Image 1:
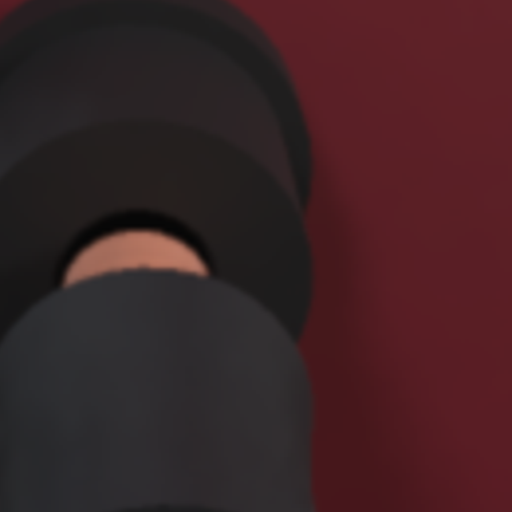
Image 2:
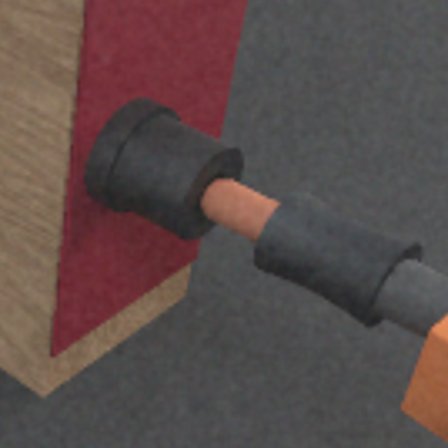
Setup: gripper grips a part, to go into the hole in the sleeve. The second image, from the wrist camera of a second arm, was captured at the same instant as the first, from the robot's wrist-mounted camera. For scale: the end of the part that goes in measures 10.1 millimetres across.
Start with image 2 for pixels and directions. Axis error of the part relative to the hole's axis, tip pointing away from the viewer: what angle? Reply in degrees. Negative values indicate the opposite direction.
0
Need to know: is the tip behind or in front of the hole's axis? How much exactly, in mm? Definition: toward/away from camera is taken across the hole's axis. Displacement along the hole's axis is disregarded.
0.0 mm
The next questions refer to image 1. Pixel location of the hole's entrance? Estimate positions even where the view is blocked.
(135, 285)
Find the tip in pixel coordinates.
(135, 286)
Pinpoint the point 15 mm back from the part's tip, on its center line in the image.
(144, 391)
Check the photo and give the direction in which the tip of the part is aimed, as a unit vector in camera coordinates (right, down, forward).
[0.00, -0.42, 0.91]
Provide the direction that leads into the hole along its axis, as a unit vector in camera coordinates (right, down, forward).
[0.00, -0.42, 0.91]
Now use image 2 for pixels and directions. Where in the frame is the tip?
(211, 195)
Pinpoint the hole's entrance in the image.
(211, 195)
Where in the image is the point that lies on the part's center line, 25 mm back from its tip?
(308, 243)
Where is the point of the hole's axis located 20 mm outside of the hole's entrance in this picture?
(287, 233)
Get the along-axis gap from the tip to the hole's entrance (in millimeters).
0.2
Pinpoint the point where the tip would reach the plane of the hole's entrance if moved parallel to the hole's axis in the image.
(211, 195)
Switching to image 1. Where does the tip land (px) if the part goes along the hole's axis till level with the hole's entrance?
(135, 285)
